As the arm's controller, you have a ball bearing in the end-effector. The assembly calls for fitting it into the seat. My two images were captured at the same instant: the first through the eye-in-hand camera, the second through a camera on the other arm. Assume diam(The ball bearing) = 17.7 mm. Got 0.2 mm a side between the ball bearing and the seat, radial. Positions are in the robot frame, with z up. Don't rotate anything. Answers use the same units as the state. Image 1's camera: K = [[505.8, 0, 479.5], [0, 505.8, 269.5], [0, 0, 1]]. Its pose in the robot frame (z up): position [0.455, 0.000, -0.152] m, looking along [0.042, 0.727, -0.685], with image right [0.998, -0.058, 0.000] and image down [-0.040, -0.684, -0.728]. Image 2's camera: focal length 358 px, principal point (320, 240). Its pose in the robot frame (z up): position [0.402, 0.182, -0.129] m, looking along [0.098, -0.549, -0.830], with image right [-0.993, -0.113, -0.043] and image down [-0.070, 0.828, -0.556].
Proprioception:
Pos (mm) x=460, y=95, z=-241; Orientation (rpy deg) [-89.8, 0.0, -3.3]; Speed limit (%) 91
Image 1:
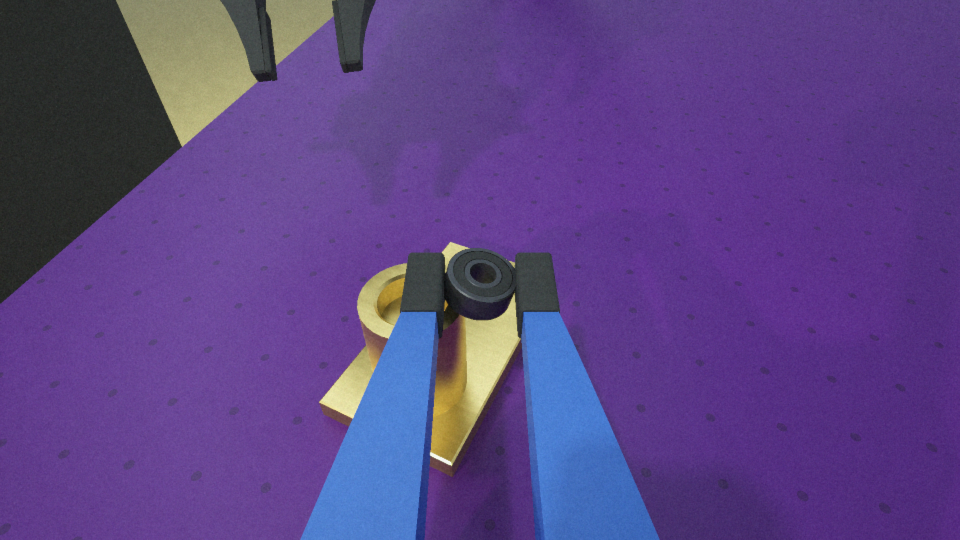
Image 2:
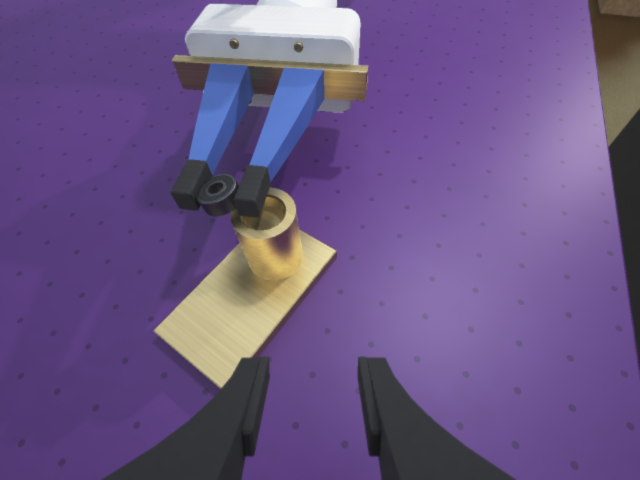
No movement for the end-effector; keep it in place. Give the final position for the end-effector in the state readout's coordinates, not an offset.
x=460, y=95, z=-241

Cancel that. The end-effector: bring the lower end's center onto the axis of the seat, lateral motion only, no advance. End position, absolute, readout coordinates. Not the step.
x=443, y=97, z=-241
